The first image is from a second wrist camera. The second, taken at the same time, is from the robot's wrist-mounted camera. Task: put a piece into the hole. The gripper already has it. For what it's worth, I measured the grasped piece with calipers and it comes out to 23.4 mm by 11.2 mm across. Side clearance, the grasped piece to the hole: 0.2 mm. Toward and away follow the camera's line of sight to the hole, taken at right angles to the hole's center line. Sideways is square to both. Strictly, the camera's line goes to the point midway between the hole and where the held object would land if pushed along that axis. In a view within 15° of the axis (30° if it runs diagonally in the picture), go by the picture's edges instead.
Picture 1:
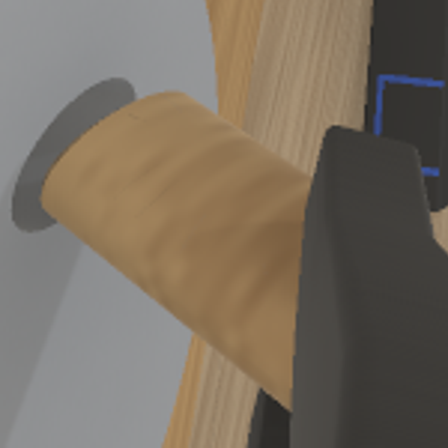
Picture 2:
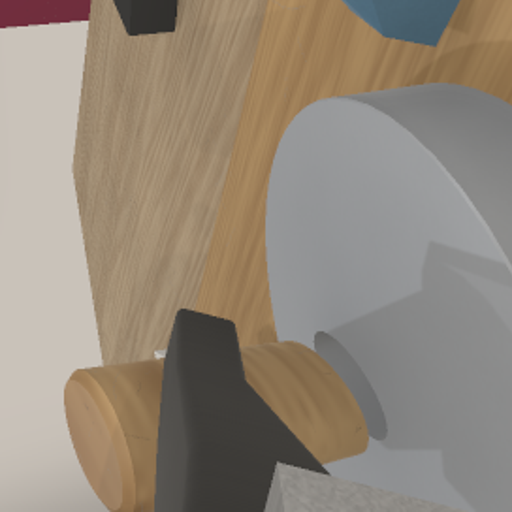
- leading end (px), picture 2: (323, 392)
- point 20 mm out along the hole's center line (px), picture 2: (242, 413)

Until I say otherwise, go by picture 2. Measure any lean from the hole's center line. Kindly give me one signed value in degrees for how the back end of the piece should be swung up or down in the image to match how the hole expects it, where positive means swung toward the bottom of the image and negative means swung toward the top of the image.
+3°
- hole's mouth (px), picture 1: (79, 149)

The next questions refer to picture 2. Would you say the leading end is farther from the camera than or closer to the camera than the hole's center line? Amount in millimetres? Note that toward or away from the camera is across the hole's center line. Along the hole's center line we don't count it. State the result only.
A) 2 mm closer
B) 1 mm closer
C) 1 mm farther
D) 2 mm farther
C

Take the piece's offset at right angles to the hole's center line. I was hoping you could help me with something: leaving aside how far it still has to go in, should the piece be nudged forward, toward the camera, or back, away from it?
forward
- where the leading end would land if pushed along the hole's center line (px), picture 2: (346, 385)

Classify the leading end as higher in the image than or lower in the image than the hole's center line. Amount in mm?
lower, 1 mm
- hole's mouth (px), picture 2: (347, 381)
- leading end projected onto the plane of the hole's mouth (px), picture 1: (81, 139)
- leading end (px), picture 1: (116, 144)

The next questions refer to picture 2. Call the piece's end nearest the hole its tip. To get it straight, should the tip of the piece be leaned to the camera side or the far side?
Lean it 20° to the camera side.

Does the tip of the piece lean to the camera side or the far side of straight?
It leans to the far side, by 20°.
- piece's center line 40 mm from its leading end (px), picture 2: (121, 432)
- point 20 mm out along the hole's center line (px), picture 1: (243, 174)

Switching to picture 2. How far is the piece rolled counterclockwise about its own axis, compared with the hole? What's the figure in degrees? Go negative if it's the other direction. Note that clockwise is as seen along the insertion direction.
-5

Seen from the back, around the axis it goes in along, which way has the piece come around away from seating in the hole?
Clockwise

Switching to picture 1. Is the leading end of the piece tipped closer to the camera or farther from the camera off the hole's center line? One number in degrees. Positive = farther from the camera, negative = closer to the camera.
+4

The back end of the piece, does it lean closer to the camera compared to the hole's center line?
yes
